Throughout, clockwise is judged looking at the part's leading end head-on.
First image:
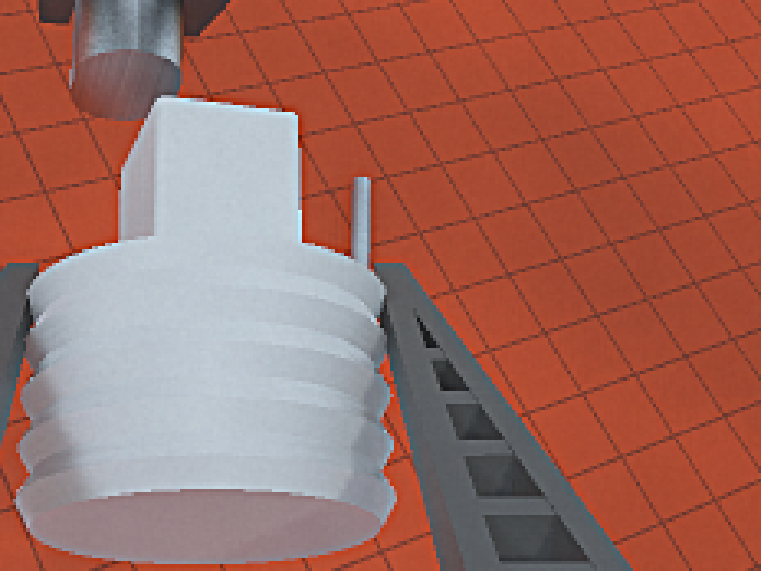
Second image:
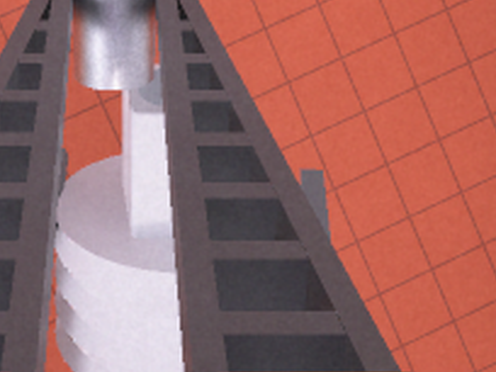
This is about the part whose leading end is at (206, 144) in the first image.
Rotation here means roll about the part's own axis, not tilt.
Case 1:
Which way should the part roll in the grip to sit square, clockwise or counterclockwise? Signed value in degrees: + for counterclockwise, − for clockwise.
-15
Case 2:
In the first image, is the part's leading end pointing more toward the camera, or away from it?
Away
